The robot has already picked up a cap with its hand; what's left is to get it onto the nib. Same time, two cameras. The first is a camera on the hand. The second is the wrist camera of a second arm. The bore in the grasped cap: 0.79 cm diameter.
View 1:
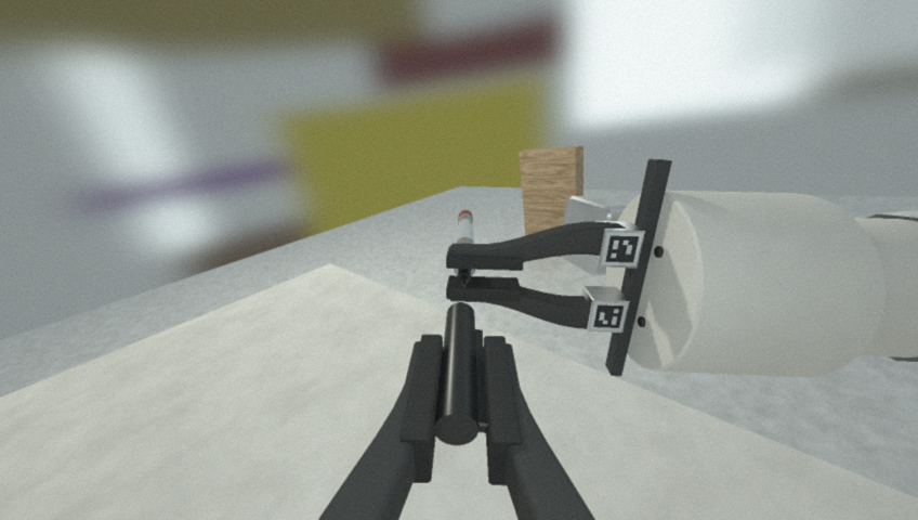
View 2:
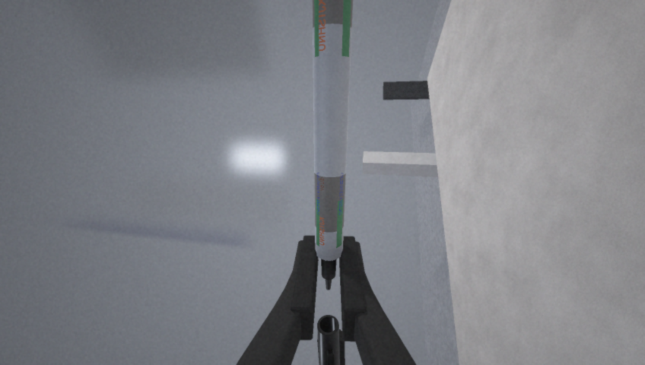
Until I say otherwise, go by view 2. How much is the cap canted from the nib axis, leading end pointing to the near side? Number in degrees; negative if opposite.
0

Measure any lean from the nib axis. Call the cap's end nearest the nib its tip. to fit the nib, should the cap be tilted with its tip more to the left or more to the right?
right

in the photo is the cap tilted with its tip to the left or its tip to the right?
left

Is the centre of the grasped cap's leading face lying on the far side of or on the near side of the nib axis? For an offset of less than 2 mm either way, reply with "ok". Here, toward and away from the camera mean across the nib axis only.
ok

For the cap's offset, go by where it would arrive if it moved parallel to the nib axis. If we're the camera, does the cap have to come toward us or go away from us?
toward us
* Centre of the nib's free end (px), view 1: x=464, y=285
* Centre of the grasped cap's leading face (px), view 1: x=460, y=314
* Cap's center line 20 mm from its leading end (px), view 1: x=459, y=350
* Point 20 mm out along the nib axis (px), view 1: x=463, y=309
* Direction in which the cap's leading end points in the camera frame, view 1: [0.02, -0.39, 0.92]
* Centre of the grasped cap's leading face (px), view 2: x=328, y=324
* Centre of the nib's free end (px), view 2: x=328, y=288
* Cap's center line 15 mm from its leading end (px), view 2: x=329, y=345
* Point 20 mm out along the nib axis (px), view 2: x=327, y=321
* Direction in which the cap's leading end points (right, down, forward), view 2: [-0.04, -0.93, -0.36]
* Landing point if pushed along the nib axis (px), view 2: x=328, y=286
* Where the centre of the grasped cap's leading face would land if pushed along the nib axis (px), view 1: x=461, y=285
